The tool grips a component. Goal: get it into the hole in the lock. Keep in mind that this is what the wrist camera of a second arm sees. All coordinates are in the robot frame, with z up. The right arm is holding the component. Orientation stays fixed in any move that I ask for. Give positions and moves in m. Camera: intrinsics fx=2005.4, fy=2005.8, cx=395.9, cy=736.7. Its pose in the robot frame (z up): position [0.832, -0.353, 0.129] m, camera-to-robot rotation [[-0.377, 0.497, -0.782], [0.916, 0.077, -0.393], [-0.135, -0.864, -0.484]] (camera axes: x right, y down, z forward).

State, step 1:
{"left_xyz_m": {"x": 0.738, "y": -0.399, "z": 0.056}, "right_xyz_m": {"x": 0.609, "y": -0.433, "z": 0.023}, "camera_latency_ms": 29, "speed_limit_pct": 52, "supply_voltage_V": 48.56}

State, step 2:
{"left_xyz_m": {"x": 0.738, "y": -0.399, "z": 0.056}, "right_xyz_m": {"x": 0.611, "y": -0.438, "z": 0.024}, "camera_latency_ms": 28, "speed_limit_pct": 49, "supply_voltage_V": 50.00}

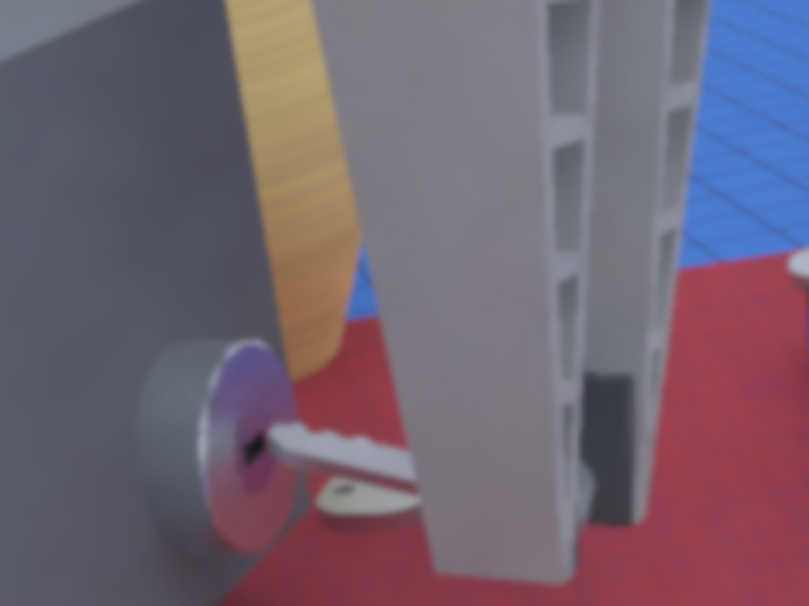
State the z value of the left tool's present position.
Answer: 0.056
